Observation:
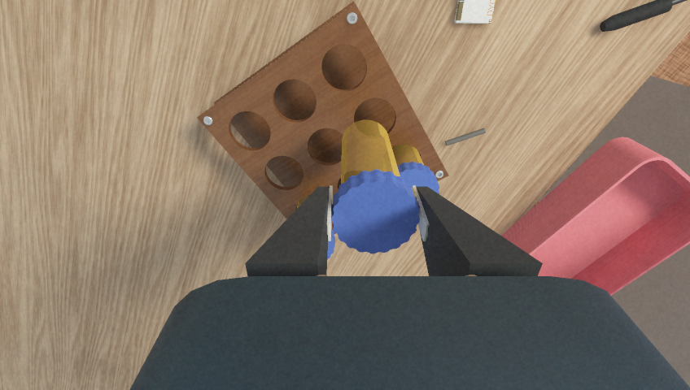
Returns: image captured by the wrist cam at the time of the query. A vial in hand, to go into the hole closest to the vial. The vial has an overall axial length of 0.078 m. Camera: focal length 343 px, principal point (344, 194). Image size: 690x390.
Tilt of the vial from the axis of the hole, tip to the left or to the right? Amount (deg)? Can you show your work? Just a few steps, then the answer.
Tip at (365, 141)
50 mm back along its center line: (370, 184)
If it were straight, that would be at (370, 184)
The difference has a component of 0.0 px to the left
At about 2.2 px/mm, that's 0.0 / 2.2 = 0.0 mm
Its tail end leans asin(0.0 / 50) = 0° that way
Final answer: 0 degrees
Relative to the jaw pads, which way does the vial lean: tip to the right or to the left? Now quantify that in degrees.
0 degrees
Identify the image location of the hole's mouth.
(374, 118)
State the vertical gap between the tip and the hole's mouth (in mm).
36.5 mm
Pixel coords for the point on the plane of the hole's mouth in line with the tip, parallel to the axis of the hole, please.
(362, 120)
